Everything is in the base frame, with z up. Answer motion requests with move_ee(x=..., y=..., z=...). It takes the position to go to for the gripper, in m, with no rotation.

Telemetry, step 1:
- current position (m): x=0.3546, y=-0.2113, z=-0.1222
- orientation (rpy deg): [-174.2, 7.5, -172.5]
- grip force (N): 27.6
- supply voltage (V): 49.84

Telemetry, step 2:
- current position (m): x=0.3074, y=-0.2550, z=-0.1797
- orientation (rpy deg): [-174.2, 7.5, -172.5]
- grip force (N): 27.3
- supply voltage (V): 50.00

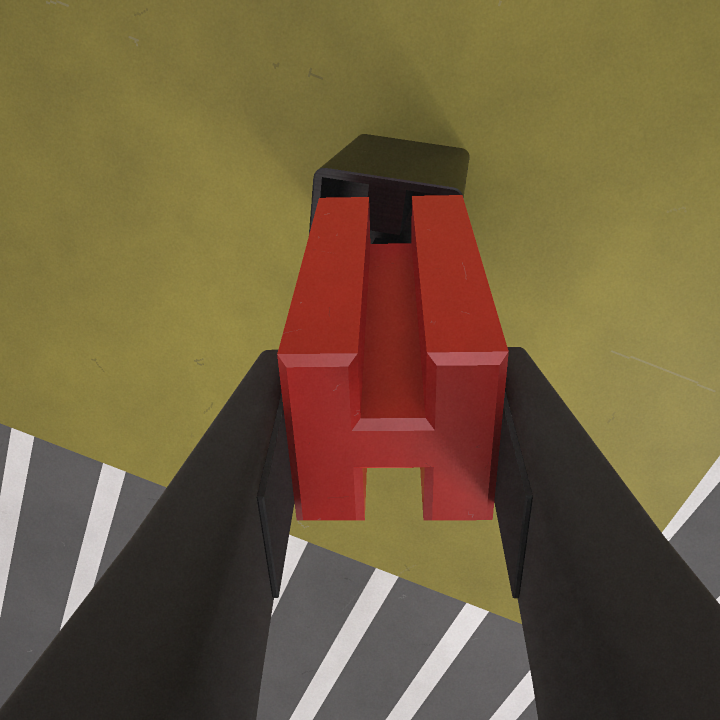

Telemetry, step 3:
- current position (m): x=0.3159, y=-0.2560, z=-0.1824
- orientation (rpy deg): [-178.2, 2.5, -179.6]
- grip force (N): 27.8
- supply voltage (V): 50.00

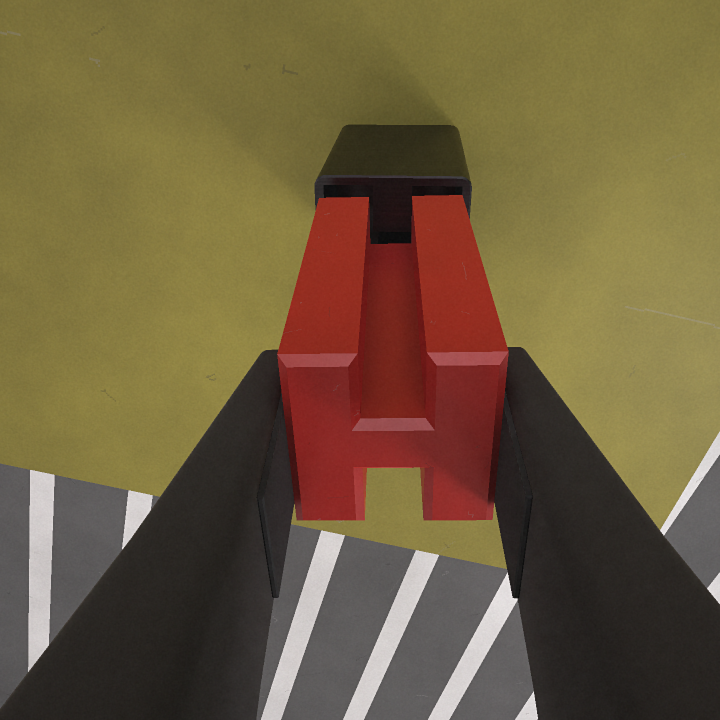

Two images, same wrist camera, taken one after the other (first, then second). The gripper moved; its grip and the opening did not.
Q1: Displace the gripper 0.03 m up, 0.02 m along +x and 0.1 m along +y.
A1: move_ee(x=0.3359, y=-0.1560, z=-0.1524)
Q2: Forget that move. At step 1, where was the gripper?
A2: x=0.3546, y=-0.2113, z=-0.1222
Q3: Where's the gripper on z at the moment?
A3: -0.1824 m
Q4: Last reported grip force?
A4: 27.8 N
